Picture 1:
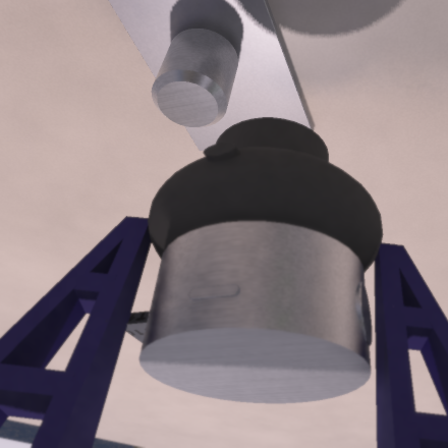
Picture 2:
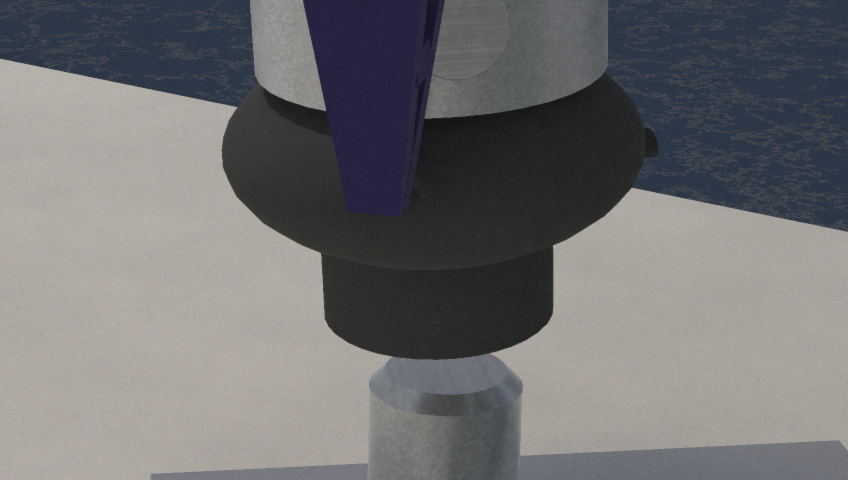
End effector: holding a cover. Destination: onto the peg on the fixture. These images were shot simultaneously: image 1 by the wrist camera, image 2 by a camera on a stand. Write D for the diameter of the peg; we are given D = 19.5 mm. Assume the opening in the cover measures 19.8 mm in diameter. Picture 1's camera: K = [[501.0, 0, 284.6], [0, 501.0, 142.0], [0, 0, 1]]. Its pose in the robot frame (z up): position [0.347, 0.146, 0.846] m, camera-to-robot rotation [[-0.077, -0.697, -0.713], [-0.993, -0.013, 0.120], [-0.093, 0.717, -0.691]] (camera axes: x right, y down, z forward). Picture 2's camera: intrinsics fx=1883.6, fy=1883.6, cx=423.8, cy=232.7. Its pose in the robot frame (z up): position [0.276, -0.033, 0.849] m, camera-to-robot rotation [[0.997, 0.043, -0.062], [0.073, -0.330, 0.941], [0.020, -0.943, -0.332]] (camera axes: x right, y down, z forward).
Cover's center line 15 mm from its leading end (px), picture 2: (434, 184)
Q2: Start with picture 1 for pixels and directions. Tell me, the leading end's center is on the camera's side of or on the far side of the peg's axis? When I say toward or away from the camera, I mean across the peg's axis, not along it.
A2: Camera's side
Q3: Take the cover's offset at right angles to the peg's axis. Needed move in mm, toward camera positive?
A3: -7.8 mm
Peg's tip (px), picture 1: (187, 105)
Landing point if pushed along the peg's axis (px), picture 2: (435, 450)
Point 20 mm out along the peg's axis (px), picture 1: (167, 164)
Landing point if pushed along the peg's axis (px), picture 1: (279, 105)
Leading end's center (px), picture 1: (271, 156)
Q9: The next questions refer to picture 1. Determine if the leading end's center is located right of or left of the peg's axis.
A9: Right
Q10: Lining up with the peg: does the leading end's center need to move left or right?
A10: Left
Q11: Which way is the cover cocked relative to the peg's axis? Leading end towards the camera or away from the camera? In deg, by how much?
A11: 2° towards
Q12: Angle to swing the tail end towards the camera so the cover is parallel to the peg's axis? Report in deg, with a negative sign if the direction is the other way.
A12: 2
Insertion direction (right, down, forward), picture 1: [0.09, -0.72, 0.69]
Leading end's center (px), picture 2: (438, 310)
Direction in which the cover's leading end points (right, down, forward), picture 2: [0.03, 0.93, 0.37]
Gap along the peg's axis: 17.2 mm
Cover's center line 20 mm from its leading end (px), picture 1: (265, 234)
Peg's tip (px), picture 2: (446, 369)
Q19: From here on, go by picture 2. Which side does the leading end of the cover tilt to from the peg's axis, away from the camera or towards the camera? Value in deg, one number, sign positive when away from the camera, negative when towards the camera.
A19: 3
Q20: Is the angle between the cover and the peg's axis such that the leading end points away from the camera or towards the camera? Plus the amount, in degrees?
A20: 3° away
